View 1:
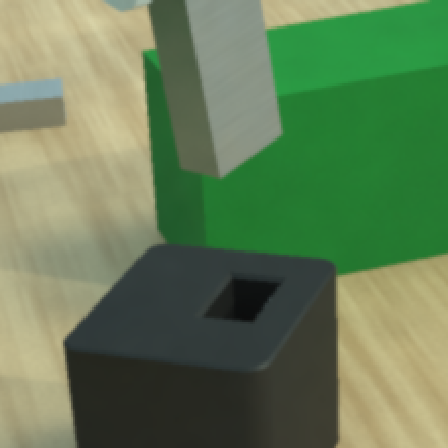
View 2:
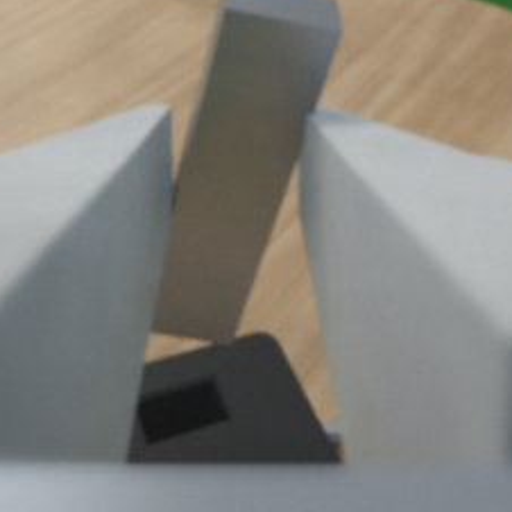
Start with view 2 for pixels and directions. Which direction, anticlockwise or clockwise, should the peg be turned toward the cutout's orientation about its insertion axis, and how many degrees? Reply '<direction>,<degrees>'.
anticlockwise,22
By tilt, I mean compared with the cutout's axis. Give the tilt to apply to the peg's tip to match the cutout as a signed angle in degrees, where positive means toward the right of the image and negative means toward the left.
+9°
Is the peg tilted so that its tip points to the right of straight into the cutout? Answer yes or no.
no
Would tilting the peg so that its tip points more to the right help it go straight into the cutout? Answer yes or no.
yes
